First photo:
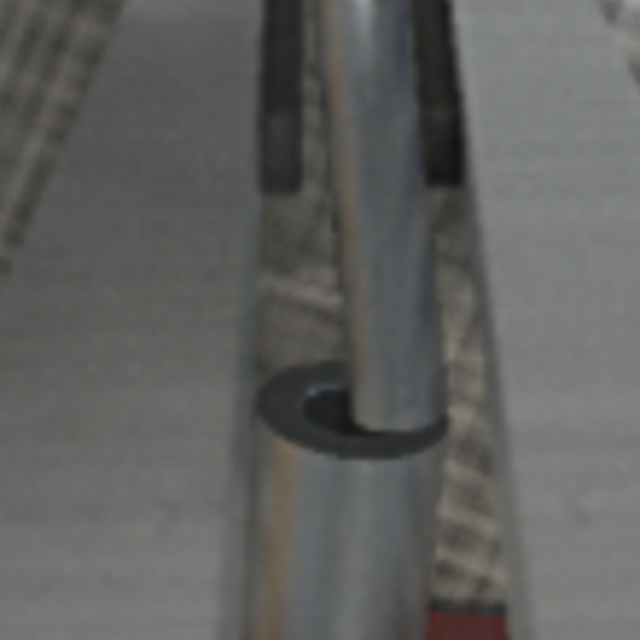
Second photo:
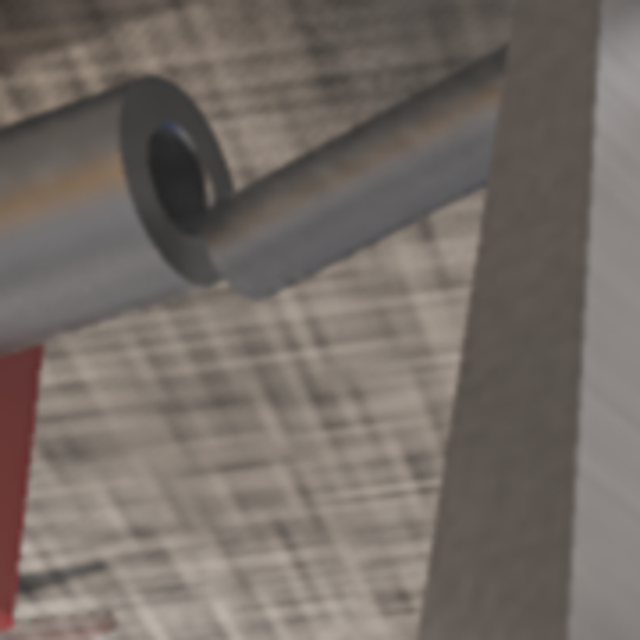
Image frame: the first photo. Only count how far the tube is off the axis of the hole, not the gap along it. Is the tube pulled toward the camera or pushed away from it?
pulled
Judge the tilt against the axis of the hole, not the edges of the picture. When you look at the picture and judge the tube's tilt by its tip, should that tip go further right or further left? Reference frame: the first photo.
The tip should go further left.
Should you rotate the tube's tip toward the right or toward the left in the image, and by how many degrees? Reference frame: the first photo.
Toward the left, 11.1°
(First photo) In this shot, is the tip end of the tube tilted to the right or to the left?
It's tilted to the right.
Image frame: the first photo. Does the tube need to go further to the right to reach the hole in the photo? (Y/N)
N
